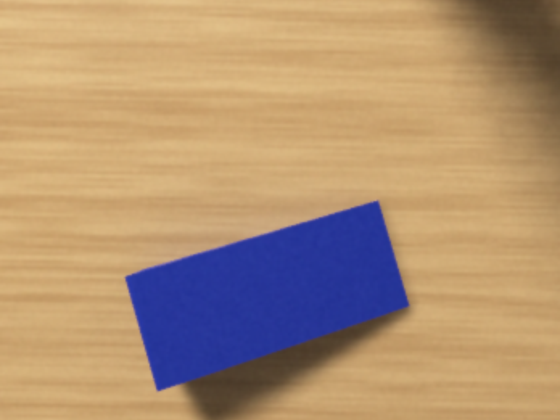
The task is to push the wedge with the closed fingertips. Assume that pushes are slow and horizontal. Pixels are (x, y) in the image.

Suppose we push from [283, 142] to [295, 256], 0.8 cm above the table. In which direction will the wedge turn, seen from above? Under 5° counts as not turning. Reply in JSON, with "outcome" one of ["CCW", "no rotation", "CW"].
{"outcome": "CW"}
